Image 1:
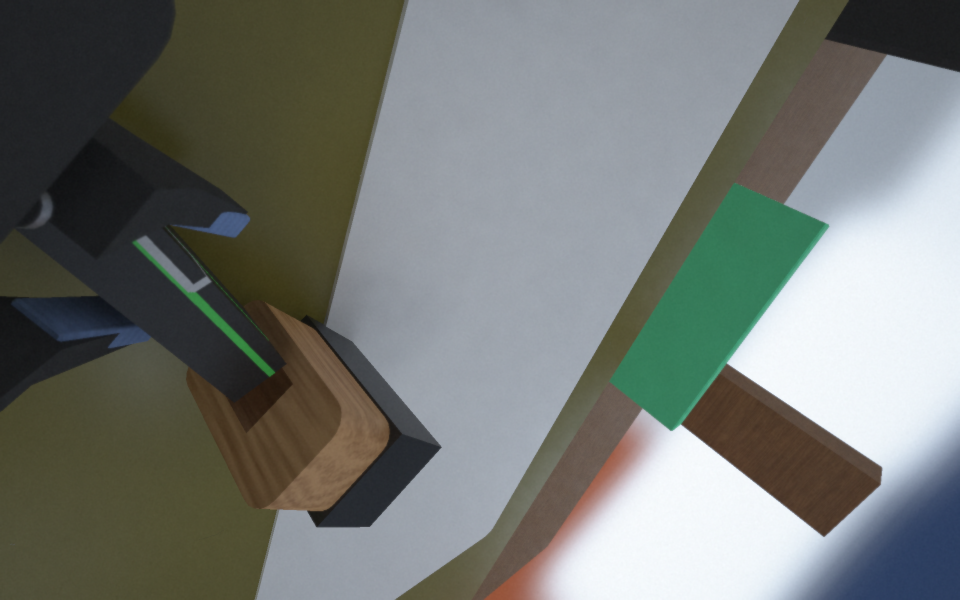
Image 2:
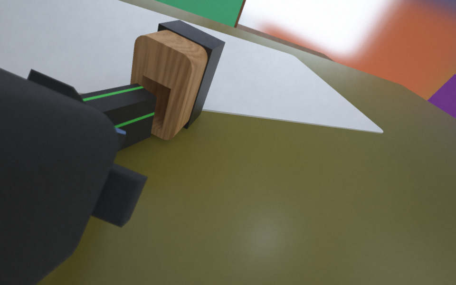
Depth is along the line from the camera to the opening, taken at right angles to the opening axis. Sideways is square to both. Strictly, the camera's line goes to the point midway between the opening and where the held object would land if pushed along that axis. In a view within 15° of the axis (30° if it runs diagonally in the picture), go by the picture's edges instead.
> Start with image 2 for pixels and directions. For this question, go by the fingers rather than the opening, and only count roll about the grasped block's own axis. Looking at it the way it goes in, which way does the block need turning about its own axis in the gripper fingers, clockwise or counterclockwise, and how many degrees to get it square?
2° clockwise
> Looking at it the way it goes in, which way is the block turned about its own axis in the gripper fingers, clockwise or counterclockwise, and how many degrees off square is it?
2° counterclockwise
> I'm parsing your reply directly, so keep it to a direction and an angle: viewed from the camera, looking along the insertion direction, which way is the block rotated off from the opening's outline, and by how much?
counterclockwise 2°
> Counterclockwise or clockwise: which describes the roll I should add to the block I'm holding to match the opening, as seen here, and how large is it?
Clockwise, 2°.
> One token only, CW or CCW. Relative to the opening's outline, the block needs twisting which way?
CW
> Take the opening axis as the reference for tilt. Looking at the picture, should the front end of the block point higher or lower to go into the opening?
higher
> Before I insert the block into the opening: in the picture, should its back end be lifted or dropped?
Dropped
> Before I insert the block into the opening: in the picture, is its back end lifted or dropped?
Lifted
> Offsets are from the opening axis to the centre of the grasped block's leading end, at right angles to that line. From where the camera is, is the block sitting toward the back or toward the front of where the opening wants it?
back
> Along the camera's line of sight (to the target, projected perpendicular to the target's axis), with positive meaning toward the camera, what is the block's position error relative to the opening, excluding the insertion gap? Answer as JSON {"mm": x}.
{"mm": -6}
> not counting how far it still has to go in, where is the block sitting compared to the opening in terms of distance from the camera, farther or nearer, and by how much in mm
farther, 6 mm
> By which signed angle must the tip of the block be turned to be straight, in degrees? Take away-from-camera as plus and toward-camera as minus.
+10°
